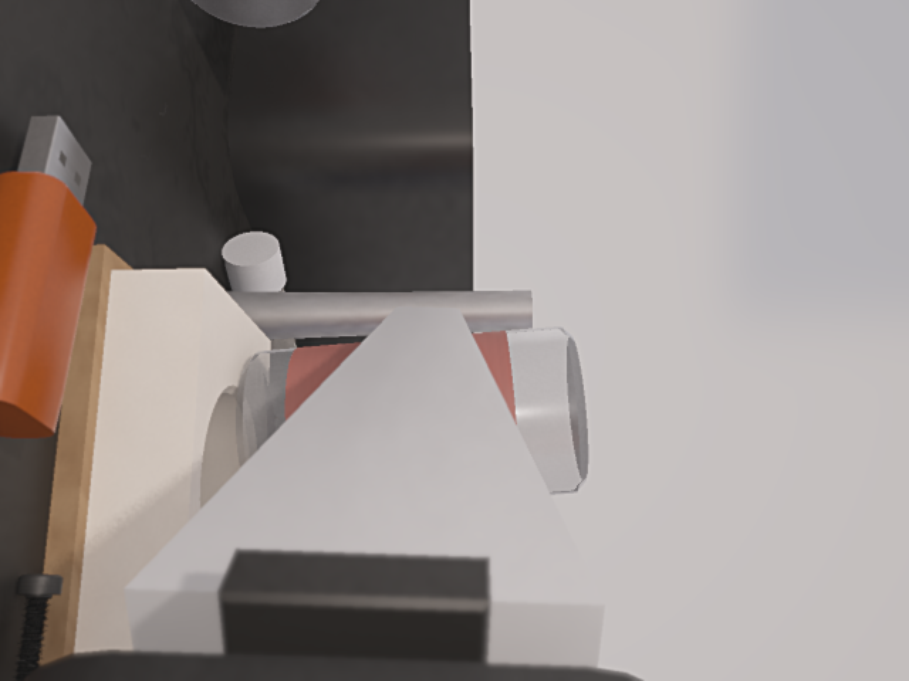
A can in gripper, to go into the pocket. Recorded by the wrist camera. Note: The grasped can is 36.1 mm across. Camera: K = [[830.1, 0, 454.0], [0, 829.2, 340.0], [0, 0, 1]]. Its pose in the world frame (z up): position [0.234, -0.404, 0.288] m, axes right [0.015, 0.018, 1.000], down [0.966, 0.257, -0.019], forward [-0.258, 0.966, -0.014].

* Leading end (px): (257,433)
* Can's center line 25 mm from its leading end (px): (371,424)
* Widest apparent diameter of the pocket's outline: 194 px
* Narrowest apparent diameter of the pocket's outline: 54 px
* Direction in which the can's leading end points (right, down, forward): [-1.00, 0.08, 0.02]
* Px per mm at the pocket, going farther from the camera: 1.4
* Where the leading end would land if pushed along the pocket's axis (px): (252,433)
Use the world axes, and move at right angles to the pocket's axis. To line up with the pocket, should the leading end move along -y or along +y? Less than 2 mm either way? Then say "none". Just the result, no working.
-y
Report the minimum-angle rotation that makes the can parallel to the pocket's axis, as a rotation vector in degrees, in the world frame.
[-2, 3, 0]
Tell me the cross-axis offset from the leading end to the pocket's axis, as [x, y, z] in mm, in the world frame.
[12.7, -12.9, 0.0]
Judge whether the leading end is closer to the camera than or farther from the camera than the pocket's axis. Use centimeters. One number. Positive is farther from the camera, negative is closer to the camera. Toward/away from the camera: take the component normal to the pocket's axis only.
1.43
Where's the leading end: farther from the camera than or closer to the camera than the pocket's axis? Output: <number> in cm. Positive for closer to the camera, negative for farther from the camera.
-1.43
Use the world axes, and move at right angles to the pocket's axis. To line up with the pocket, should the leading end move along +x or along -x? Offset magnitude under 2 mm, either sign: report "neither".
+x
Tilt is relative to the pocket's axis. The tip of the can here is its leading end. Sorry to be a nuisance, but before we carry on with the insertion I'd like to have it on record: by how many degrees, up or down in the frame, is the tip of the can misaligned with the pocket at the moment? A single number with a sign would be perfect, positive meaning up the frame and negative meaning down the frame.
-3.5°
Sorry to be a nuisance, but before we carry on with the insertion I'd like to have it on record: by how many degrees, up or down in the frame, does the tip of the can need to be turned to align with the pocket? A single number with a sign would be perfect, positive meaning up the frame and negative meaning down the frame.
+3.5°
